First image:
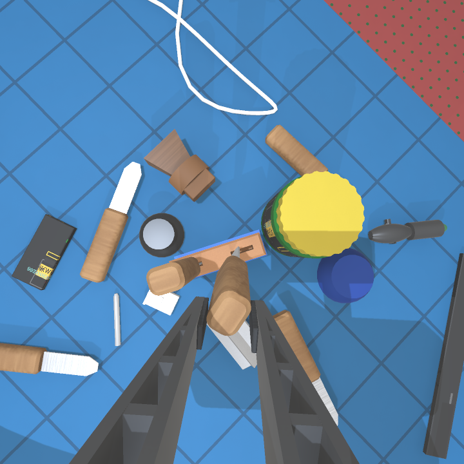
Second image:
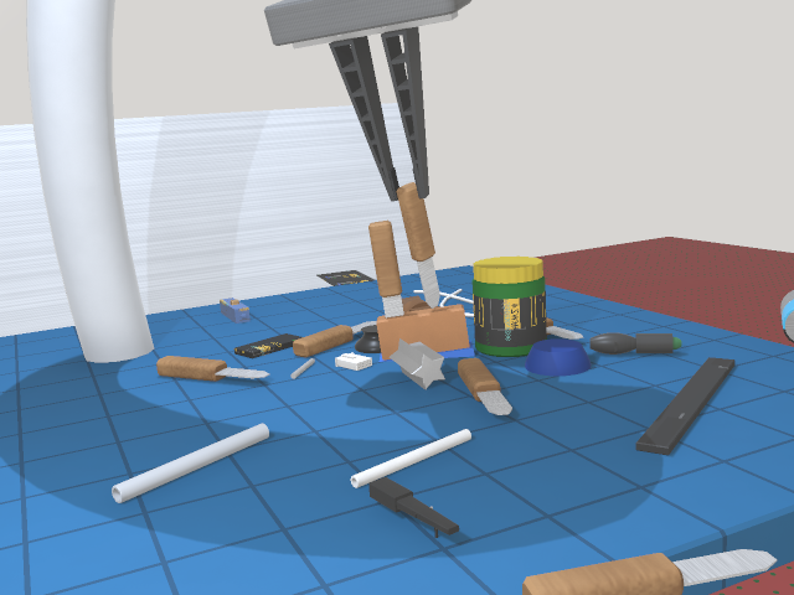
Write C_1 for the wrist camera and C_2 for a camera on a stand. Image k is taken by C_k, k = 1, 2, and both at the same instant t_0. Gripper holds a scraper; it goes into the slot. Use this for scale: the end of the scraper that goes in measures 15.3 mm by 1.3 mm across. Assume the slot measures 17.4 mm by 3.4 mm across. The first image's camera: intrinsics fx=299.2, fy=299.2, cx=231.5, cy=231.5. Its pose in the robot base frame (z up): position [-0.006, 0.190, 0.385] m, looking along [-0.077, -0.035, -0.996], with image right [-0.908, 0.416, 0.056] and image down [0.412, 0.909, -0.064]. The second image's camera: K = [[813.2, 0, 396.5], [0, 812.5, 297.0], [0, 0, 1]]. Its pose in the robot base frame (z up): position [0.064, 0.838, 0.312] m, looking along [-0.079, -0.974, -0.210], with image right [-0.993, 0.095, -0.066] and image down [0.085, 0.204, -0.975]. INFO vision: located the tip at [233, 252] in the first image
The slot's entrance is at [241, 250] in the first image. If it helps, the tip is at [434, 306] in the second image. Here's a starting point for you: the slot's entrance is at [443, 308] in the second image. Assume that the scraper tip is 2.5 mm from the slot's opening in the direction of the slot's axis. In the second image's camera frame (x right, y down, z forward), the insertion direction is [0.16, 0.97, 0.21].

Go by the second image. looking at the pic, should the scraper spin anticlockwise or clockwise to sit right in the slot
clockwise

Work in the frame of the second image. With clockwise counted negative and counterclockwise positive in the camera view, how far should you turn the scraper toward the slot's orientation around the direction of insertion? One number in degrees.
-40°

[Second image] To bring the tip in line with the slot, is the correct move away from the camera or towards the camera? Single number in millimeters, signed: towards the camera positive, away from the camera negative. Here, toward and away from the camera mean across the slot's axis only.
0.3

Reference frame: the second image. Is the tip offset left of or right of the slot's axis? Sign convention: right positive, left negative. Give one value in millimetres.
-6.4

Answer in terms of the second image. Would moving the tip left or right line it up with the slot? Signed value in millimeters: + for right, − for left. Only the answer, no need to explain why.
6.4

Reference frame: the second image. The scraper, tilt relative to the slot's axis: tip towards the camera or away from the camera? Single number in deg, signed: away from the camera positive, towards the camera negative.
11

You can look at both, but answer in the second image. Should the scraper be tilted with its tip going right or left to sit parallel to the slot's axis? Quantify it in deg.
Left, 3°

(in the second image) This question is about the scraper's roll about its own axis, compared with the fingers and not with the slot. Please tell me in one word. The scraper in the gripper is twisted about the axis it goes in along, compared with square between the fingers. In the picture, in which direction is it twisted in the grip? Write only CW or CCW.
CW

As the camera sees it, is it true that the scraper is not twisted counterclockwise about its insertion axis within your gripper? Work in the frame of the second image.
Yes
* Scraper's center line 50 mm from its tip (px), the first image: [231, 273]
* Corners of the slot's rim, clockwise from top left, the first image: [230, 251], [252, 244], [253, 249], [231, 256]
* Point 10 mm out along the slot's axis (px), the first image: [241, 250]
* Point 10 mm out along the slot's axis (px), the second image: [441, 296]
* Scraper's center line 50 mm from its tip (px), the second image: [422, 250]
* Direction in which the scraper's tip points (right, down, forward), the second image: [0.22, 0.89, 0.39]
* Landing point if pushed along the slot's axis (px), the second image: [435, 309]
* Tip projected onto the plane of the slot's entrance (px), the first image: [233, 252]

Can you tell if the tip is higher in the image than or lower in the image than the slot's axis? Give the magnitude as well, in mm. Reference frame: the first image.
Lower, 1.7 mm

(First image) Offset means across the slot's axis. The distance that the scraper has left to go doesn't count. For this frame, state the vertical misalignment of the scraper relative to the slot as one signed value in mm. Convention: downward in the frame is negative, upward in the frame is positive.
-1.7 mm
